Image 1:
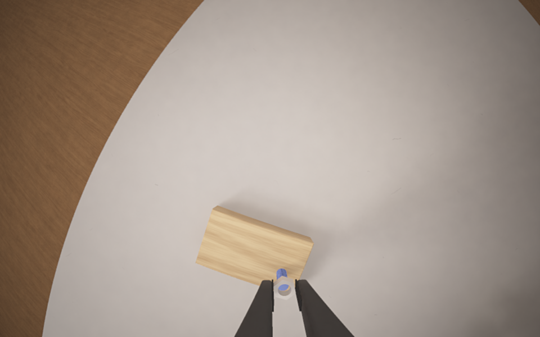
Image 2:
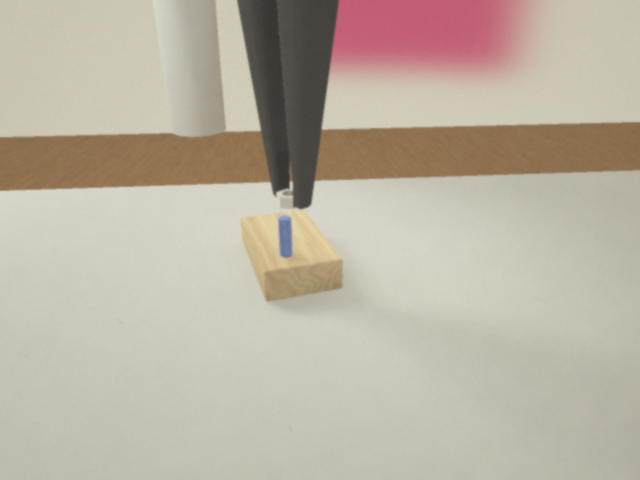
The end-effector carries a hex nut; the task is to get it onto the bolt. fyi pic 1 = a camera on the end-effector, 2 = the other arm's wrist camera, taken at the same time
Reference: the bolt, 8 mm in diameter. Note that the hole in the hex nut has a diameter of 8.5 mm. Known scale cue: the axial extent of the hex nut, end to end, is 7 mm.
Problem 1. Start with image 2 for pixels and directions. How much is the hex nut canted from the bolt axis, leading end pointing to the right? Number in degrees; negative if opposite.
0.0
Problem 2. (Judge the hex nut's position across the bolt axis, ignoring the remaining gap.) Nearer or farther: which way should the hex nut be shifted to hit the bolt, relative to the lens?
Nearer
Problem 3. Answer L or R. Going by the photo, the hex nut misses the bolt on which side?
R
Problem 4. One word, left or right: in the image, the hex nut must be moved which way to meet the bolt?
left
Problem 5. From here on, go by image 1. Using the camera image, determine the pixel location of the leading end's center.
(284, 285)
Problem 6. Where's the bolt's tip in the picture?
(283, 285)
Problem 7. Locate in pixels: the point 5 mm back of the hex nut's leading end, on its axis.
(284, 288)
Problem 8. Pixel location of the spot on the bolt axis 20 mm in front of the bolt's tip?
(284, 299)
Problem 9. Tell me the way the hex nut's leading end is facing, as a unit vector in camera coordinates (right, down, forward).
[0.00, 0.01, 1.00]
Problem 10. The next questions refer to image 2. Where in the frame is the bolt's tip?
(284, 217)
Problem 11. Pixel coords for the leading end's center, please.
(289, 204)
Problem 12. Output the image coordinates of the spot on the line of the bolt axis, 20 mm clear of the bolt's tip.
(283, 184)
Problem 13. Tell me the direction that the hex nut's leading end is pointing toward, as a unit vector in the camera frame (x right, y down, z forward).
[0.00, 0.90, 0.44]
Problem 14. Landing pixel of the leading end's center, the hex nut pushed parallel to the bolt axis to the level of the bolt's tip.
(290, 216)
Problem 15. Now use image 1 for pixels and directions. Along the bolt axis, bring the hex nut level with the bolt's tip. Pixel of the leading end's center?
(283, 281)
